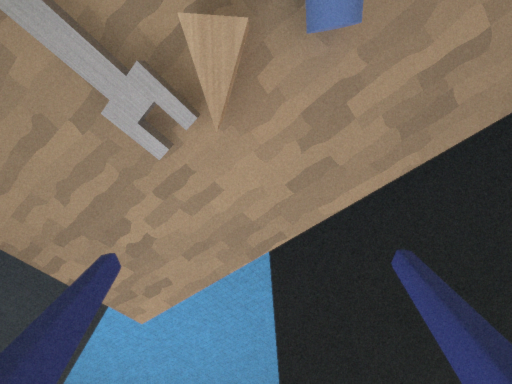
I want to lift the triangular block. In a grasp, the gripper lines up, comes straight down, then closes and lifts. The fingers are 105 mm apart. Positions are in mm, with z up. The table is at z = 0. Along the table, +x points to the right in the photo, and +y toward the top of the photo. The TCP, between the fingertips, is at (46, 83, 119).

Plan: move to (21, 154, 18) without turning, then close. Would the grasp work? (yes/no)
yes
